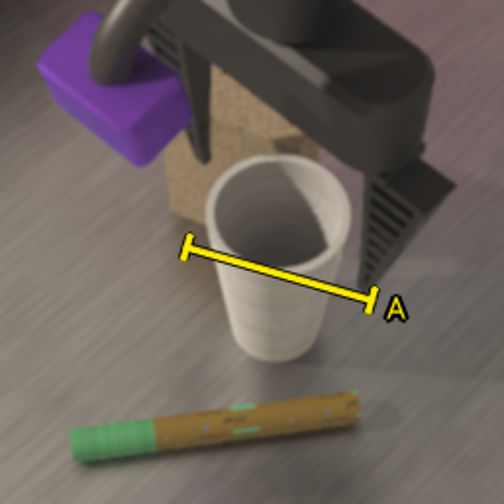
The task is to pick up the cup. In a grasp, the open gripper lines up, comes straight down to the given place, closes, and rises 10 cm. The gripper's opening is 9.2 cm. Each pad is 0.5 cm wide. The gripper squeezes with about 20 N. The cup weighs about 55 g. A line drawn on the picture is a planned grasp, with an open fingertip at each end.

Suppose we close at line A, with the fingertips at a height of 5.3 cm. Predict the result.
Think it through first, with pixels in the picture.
Open fingertips: [186, 247] and [371, 300]
Way in: clear.
The fingers overlap it by 4.6 cm from their tips.
Width at the pads: 6.0 cm
Once gripped, the pads press on it head-on.
Weight: about 55 g
Center of mass: [276, 273], 0.3 cm horizontally from the middle of where it's gripped
The pads can hold that.
Answer: It's held firmly, and lifts cleanly.
